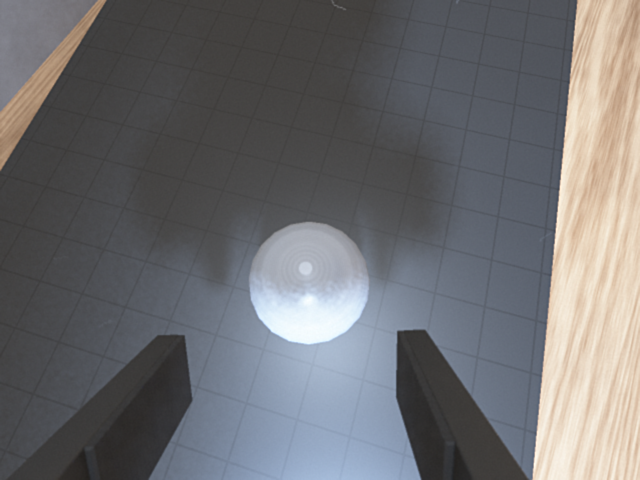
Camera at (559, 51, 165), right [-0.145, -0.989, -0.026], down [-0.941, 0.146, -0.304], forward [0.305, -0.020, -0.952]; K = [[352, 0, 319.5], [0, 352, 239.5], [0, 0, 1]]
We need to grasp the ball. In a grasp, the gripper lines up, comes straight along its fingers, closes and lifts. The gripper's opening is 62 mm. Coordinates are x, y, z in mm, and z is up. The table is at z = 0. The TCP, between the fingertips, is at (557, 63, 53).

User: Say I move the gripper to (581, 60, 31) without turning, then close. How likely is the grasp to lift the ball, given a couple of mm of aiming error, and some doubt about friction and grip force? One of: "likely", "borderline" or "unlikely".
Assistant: borderline

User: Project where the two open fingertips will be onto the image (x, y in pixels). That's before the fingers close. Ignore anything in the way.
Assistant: (216, 296) and (379, 292)

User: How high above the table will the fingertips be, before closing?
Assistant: 31 mm

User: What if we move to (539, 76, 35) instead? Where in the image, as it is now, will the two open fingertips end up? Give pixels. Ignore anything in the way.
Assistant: (171, 426) and (357, 423)

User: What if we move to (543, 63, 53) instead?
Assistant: (190, 418) and (406, 414)

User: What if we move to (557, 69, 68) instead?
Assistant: (143, 374) and (382, 369)
